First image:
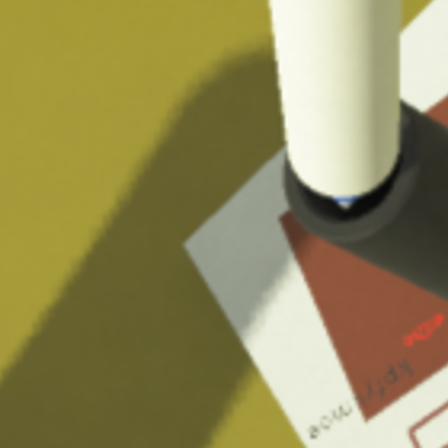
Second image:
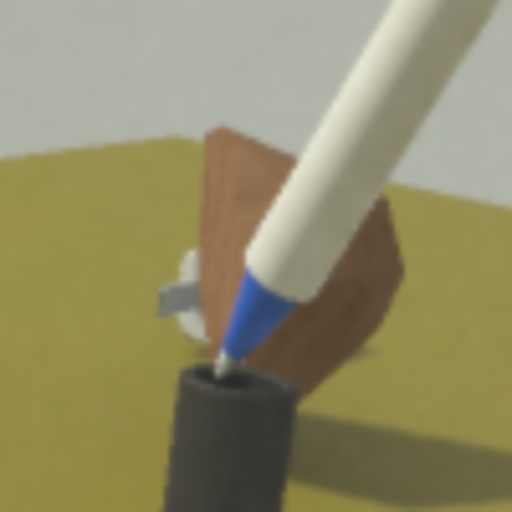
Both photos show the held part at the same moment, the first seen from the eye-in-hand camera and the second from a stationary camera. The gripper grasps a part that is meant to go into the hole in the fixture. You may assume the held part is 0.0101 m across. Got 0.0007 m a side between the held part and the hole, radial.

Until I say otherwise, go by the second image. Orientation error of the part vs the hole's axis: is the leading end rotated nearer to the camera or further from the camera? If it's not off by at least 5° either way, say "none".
further
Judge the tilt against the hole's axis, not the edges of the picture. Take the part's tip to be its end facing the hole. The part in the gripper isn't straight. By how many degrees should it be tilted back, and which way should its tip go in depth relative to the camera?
21°, tip toward the camera
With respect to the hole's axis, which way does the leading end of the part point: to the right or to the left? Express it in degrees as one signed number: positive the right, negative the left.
-20
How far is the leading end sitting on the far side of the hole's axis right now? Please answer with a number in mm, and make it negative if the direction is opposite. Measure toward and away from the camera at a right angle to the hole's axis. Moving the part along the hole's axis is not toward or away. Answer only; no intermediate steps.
-2.9
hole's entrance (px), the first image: (349, 161)
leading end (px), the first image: (346, 201)
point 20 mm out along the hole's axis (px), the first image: (240, 100)
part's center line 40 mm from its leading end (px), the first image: (338, 55)
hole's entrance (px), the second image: (239, 379)
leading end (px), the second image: (217, 378)
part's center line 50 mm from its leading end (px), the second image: (409, 62)
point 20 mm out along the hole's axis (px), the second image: (260, 224)
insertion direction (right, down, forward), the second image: [-0.16, 0.92, 0.37]
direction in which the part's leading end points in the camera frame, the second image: [-0.49, 0.62, 0.61]
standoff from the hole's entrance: 0.4 mm
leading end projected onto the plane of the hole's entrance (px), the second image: (216, 381)
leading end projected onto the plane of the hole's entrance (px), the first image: (348, 202)
